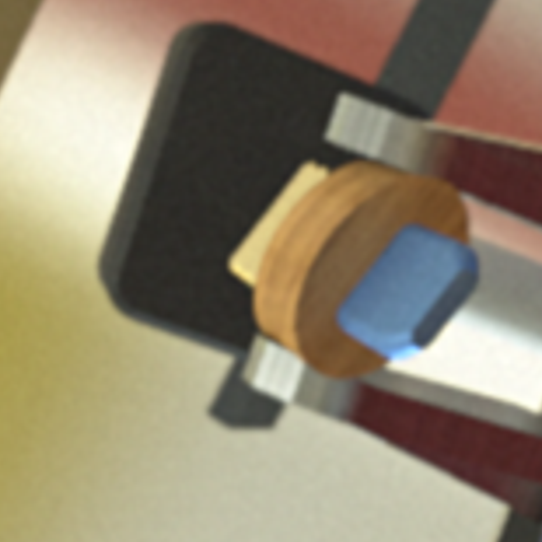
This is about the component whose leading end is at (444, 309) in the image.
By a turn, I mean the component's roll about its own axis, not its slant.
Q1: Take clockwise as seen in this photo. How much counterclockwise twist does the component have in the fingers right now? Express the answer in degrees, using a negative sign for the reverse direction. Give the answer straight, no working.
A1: -19
